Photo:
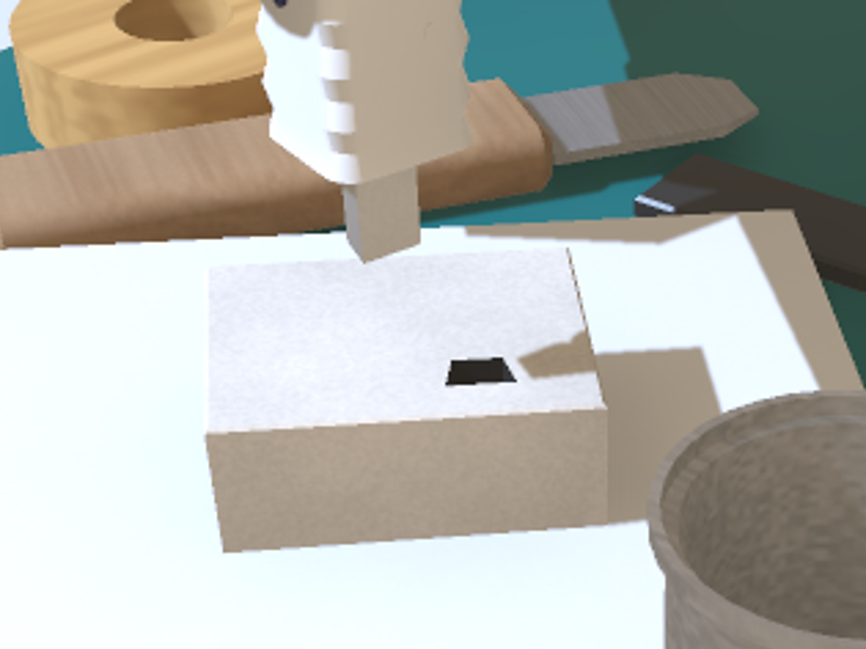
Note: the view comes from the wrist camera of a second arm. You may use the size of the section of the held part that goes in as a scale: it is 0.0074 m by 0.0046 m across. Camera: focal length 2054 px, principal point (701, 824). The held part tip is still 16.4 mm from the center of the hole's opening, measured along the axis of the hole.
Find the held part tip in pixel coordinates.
(380, 245)

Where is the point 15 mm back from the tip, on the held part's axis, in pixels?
(369, 113)

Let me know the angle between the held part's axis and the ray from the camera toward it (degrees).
61

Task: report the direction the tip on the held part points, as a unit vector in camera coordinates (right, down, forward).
[-0.04, 0.71, 0.70]

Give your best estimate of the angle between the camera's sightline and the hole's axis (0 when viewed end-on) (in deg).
58

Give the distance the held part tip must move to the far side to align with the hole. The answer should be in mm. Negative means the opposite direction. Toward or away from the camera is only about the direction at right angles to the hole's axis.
0.5

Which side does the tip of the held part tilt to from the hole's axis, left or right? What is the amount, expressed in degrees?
0°

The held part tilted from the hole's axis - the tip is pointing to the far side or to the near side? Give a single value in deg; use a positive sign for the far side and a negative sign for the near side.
0

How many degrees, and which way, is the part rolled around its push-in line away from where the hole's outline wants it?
30° counterclockwise.

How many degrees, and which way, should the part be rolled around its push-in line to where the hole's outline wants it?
30° clockwise.
